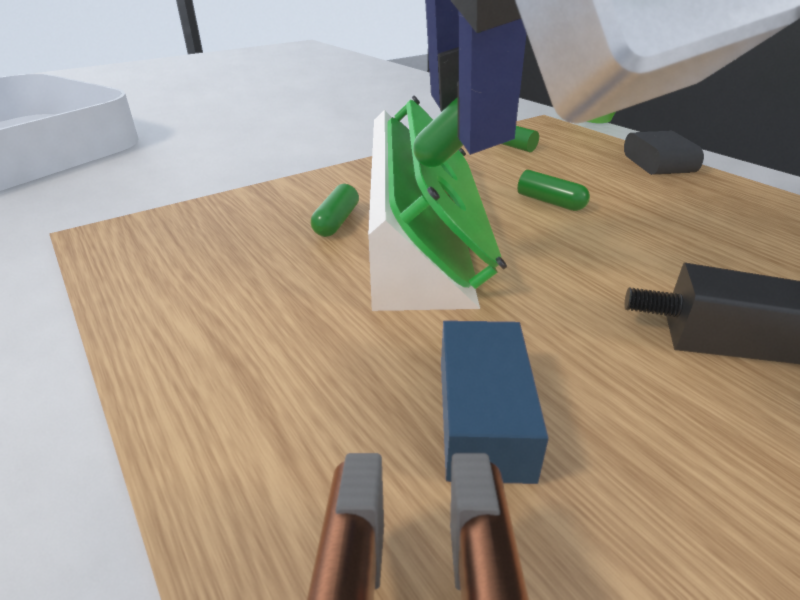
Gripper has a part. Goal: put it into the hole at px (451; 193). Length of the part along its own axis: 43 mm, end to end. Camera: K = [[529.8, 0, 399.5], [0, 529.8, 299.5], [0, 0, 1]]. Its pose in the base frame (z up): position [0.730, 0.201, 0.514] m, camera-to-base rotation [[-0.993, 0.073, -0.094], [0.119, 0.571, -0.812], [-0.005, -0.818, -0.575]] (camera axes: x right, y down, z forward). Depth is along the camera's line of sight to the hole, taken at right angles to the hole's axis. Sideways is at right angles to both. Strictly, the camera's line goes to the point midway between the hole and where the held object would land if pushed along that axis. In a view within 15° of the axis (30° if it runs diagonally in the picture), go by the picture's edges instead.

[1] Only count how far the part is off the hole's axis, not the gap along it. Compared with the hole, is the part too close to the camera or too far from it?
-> Too close

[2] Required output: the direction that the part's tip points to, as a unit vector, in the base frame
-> [0.72, -0.07, -0.69]

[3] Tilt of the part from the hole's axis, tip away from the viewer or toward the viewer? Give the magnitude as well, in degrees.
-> 0°

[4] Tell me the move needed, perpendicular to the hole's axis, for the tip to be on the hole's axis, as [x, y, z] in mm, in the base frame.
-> [-18.2, -8.1, -18.6]

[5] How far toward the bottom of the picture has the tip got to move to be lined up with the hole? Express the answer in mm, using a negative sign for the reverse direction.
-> 20.6

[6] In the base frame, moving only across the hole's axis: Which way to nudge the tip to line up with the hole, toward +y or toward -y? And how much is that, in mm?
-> -y, 8.1 mm
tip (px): (418, 160)
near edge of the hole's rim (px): (449, 196)
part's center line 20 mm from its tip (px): (454, 127)
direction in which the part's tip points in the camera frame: [-0.72, 0.57, 0.39]
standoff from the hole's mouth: 1.4 mm
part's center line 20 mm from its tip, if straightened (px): (454, 127)
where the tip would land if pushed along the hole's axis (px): (415, 162)
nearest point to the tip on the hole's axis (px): (454, 191)
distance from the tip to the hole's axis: 27.2 mm
